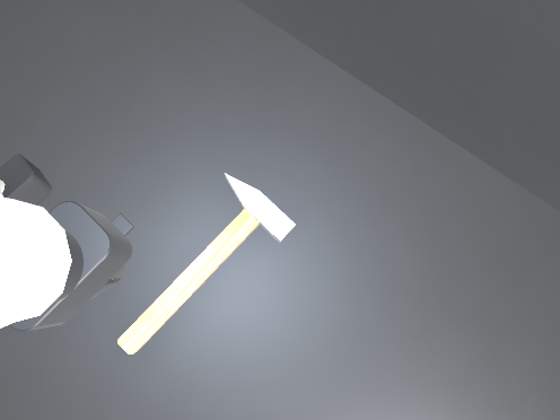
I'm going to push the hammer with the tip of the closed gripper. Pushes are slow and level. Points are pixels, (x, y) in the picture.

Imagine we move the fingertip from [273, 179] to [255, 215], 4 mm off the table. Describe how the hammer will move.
It slides along with almost no turn.
